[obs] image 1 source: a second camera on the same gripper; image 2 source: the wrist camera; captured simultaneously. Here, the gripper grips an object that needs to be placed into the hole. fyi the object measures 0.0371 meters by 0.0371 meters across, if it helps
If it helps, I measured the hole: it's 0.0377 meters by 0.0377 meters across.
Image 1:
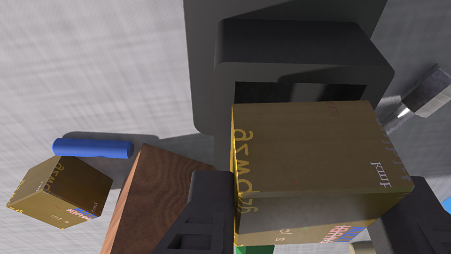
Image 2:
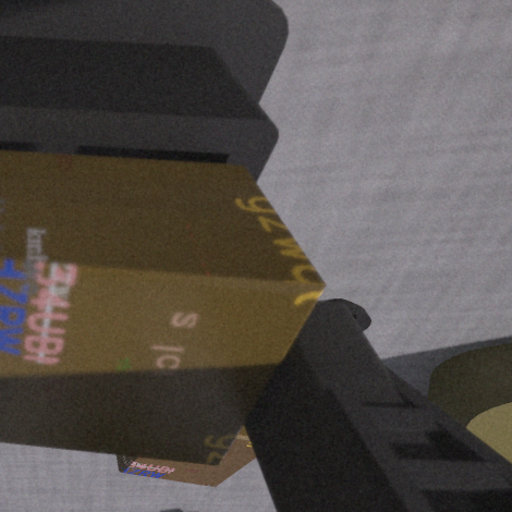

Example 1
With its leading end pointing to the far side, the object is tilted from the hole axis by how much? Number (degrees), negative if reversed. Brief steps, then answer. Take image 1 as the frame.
If it were straight, the object would be seen about 50° from end-on
It's seen about 55° from end-on
Its back end leans 55 - 50 = 5° to the far side, so its leading end points to the near side
So: -5
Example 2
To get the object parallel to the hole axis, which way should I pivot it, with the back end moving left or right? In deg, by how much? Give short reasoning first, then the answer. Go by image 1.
Leading end at [287, 140]
20 mm back along its center line: [301, 198]
If it were straight, that would be at [298, 195]
The difference has a component of 1.4 px right
At about 3.73 px/mm, that's 1.4 / 3.73 = 0.4 mm
Its back end leans asin(0.4 / 20) = 1° that way, so its leading end points left
So: 1° left
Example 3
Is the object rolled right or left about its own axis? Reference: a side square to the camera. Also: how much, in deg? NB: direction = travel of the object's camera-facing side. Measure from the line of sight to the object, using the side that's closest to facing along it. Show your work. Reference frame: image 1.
Across its leading end, its midline runs from [233, 142] to [340, 138]
Square to the camera, that would run from [235, 151] to [344, 128]
So it's rolled about 18° right
So: 18° right
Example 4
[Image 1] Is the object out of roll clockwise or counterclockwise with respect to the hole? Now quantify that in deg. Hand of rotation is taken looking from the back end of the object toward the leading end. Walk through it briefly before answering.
Across its leading end, its midline runs from [233, 142] to [340, 138]
Matched to the hole, that would run from [233, 141] to [340, 139]
So it's rolled about 1° counterclockwise
So: 1° counterclockwise
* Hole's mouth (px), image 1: [288, 129]
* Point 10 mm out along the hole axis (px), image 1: [293, 152]
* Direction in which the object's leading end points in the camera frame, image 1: [-0.04, -0.77, 0.63]
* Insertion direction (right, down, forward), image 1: [0.01, -0.72, 0.70]
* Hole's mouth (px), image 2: [86, 233]
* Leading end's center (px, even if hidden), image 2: [96, 247]
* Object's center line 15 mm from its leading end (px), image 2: [107, 311]
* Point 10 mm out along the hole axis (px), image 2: [94, 274]
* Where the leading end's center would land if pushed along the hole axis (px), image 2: [92, 230]
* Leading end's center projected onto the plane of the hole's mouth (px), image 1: [285, 130]
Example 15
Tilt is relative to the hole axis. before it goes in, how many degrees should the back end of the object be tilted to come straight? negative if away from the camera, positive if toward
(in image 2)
-6°
